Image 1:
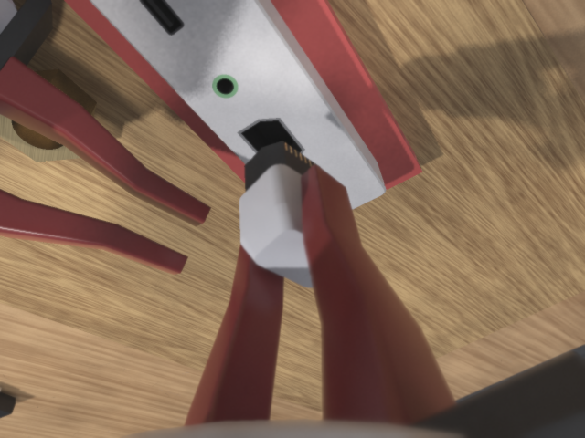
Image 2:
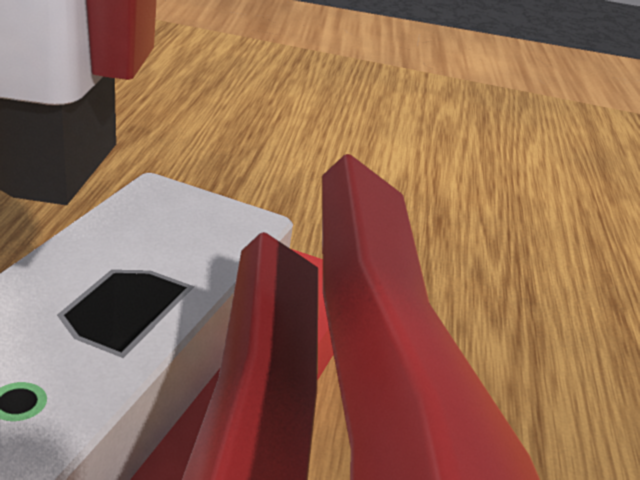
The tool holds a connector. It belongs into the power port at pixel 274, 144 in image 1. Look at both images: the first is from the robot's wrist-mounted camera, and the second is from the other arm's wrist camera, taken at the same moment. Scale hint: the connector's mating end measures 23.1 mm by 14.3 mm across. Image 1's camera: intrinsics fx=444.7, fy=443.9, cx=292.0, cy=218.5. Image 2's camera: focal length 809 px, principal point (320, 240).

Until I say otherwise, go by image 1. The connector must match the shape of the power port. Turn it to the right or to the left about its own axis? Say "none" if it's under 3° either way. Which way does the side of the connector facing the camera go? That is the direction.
right
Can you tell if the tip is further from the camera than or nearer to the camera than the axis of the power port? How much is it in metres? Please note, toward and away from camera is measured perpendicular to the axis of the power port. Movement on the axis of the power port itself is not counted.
nearer, 0.012 m
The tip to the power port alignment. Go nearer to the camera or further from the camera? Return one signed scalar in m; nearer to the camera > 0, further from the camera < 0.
-0.012
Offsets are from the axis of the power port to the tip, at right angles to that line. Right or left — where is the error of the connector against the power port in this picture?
Right
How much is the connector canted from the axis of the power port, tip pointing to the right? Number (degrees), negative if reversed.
-2
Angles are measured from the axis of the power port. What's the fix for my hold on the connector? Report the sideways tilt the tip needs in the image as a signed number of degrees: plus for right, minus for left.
2°
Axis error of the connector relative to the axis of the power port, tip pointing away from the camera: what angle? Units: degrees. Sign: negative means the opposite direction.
1
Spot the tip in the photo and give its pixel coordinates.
(287, 168)
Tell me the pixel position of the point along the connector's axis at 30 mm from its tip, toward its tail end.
(297, 236)
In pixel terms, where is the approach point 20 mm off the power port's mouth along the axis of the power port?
(276, 178)
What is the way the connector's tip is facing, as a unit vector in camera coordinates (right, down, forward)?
[-0.10, -0.69, 0.72]
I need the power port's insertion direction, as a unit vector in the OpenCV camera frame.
[-0.07, -0.70, 0.71]
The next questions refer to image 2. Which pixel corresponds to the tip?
(51, 167)
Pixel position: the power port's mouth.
(122, 305)
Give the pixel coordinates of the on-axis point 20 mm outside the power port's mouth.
(125, 214)
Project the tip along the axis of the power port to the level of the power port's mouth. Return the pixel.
(55, 312)
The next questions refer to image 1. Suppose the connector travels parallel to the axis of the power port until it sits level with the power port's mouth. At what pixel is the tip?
(282, 117)
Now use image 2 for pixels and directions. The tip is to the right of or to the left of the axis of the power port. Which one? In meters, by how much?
left, 0.012 m
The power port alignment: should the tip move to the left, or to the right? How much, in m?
right, 0.012 m
